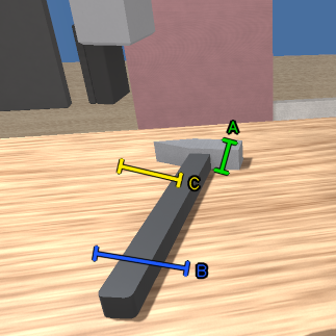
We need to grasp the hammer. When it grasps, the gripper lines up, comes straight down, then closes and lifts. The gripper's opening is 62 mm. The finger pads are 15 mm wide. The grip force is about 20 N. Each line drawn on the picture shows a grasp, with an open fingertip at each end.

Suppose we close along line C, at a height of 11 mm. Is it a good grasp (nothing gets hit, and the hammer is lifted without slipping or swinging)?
No.
